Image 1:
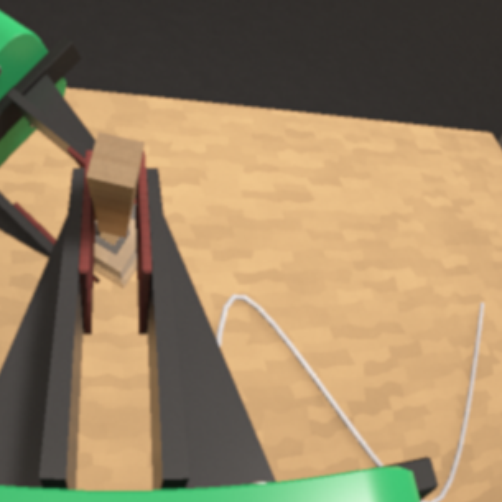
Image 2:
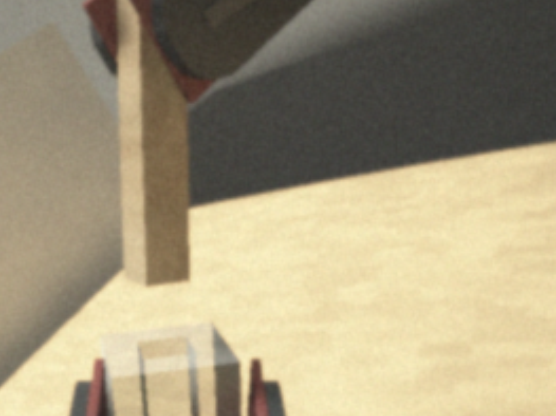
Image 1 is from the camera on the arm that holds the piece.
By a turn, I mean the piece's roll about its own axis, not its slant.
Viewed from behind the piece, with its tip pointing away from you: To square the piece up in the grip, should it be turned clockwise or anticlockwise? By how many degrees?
13° anticlockwise
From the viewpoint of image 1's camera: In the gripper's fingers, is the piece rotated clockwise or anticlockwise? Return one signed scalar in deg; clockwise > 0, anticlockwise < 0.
13
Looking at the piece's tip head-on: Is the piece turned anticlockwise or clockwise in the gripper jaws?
Anticlockwise
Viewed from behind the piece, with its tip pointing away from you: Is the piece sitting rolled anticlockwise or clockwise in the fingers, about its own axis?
Clockwise
